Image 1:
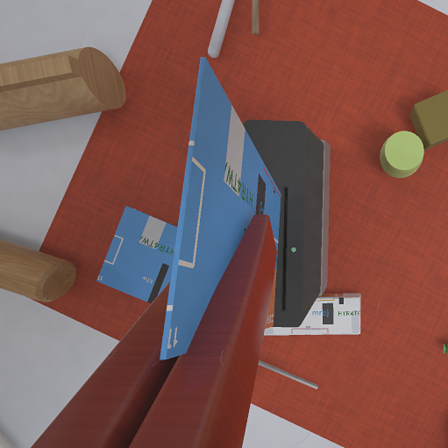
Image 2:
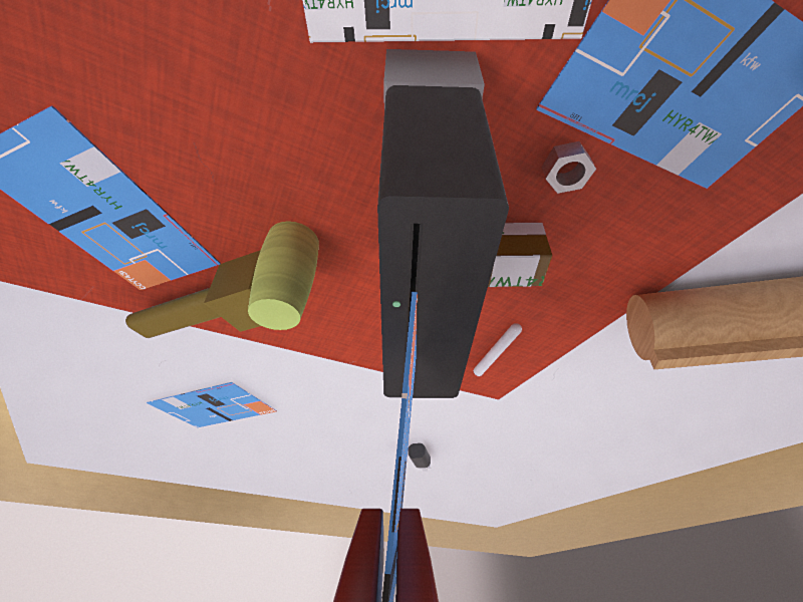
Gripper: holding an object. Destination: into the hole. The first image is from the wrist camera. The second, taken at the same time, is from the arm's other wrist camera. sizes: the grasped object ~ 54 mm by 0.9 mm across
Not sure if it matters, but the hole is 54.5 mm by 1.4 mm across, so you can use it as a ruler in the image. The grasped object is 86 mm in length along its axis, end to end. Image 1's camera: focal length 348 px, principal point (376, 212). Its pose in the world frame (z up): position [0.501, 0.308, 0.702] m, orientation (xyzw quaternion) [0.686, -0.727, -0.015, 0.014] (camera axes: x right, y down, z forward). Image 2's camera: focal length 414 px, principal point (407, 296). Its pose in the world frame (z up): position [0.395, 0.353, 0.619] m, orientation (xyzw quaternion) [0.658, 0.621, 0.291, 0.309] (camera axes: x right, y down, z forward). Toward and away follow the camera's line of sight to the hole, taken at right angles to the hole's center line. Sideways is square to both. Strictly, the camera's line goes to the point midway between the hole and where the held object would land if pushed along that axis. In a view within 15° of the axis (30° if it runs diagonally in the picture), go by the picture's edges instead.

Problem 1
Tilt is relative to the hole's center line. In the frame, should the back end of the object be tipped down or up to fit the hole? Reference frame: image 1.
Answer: down
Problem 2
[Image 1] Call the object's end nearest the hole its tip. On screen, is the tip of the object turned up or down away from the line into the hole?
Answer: down
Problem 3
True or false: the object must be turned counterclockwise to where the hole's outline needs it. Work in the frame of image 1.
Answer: False
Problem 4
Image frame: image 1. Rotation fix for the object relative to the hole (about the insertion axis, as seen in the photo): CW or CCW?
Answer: CW
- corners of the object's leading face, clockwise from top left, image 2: (412, 294), (417, 294), (415, 359), (412, 359)
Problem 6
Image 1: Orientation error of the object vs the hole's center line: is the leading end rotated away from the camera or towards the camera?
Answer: away
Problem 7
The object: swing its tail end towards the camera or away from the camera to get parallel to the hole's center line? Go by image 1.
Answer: away
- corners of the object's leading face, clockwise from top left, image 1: (278, 197), (280, 197), (273, 322), (271, 322)
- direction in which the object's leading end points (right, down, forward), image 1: [-0.09, 0.26, 0.96]
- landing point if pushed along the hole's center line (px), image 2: (414, 300)
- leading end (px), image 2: (414, 334)
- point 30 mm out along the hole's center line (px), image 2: (413, 409)
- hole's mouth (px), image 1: (284, 249)
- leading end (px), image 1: (276, 257)
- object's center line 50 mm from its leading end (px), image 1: (242, 232)
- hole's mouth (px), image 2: (412, 303)
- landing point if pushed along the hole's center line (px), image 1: (283, 252)
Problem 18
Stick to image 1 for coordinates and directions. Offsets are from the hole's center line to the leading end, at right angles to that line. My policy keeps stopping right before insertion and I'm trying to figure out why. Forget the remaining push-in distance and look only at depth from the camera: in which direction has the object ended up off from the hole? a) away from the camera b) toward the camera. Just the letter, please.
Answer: a
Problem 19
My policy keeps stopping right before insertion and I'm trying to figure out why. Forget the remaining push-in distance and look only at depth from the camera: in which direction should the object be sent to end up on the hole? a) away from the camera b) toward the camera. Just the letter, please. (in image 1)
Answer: b
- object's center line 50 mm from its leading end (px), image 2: (392, 570)
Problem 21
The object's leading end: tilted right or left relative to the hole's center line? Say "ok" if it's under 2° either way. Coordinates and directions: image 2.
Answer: right
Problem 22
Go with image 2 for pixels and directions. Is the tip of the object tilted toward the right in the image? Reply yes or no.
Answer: yes
